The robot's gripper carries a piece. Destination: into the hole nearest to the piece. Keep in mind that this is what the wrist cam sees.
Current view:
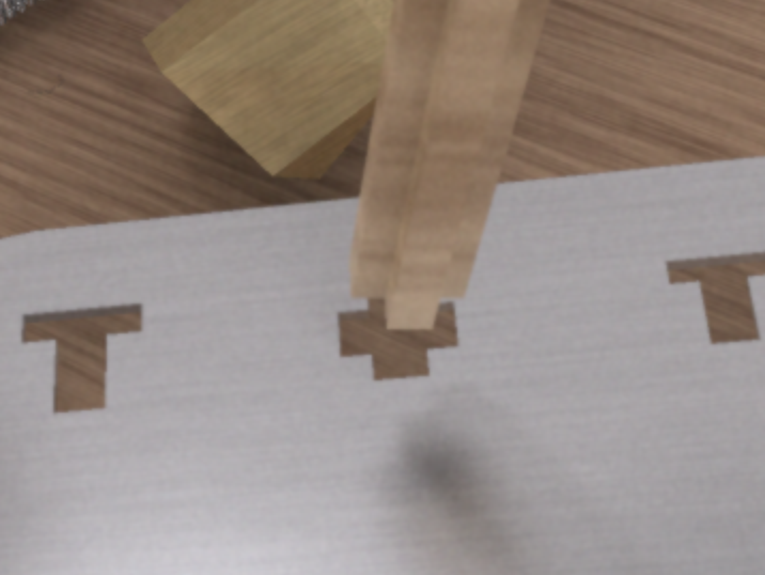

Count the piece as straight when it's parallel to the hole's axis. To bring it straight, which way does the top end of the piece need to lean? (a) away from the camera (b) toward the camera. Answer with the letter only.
a
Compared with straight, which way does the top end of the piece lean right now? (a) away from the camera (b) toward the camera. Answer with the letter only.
b
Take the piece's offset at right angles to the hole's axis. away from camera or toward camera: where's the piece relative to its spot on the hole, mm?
toward camera, 5.9 mm
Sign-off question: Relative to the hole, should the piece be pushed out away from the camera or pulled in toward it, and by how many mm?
Out away from the camera, 5.9 mm
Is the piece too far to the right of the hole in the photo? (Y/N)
Y
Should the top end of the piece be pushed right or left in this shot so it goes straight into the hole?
Left.
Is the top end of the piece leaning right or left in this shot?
Right.
